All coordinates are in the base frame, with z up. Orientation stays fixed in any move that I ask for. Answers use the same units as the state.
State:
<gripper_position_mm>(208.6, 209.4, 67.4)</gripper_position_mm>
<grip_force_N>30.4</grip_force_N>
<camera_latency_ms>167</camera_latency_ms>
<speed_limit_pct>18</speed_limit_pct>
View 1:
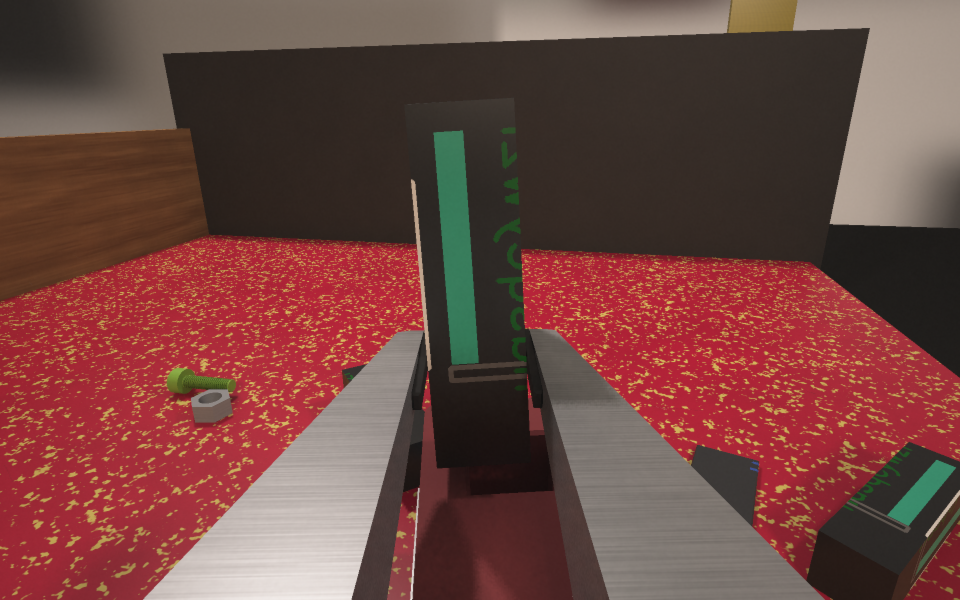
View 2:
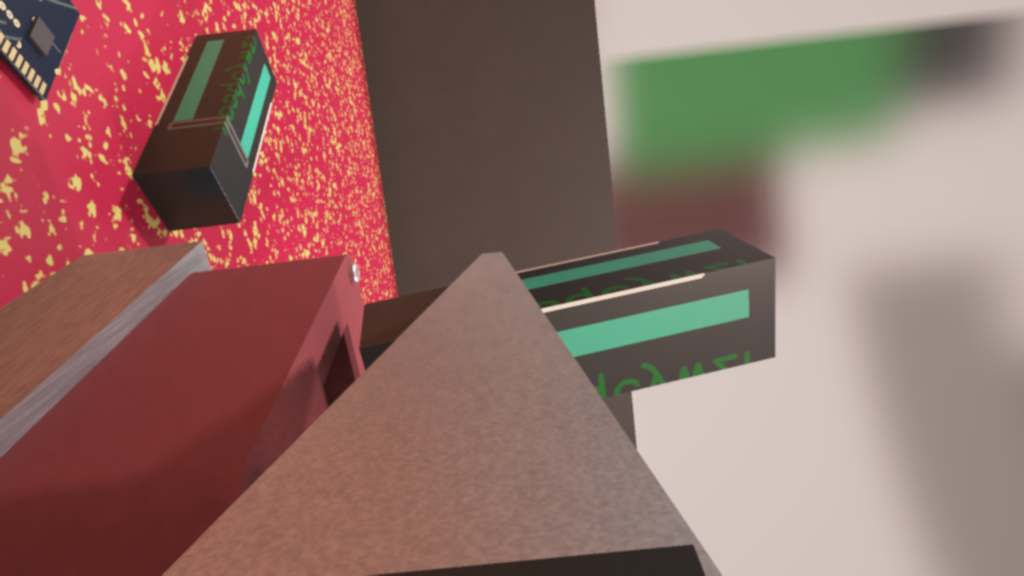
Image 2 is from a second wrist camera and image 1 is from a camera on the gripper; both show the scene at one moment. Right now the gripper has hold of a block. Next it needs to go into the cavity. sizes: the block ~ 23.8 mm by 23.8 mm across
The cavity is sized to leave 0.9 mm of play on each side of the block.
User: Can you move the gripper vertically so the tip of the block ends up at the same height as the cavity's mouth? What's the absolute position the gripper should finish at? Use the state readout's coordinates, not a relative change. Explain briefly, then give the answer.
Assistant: Now at (208.6, 209.4, 67.4)
Move by (0.0, 0.0, -7.9)
x: 208.6 + 0.0 = 208.6
y: 209.4 + 0.0 = 209.4
z: 67.4 - 7.9 = 59.5
Answer: (208.6, 209.4, 59.5)
